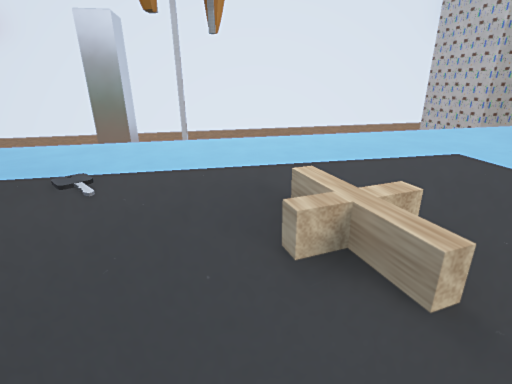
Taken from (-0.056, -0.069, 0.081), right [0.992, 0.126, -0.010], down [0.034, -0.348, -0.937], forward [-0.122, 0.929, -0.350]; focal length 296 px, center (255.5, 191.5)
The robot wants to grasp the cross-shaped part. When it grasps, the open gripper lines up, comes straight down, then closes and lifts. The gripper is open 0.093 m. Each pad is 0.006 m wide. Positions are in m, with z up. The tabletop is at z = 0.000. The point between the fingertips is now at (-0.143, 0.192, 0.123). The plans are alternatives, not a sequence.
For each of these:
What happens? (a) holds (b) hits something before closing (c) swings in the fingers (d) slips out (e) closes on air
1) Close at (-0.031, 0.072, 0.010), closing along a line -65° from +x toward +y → b
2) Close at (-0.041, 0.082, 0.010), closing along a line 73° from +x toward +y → a
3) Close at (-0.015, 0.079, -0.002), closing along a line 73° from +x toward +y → b
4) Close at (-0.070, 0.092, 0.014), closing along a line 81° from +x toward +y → e
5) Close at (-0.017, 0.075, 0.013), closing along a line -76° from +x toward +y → b
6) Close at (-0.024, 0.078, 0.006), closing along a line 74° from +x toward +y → a
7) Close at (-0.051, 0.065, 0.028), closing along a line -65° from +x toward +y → e
